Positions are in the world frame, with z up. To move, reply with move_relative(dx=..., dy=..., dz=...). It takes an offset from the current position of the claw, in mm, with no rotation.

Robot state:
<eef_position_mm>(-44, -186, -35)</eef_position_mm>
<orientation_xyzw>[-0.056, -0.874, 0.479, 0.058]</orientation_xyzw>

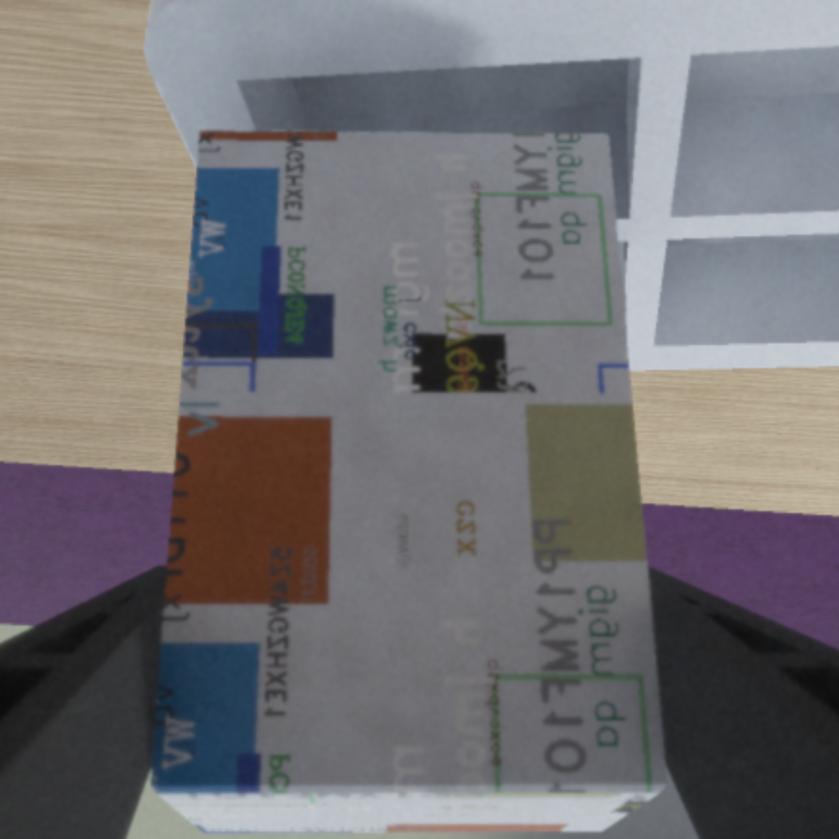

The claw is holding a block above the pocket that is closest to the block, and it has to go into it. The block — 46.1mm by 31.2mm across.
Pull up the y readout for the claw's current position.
-186

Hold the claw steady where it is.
move_relative(dx=0, dy=0, dz=0)

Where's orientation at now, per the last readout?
[-0.056, -0.874, 0.479, 0.058]
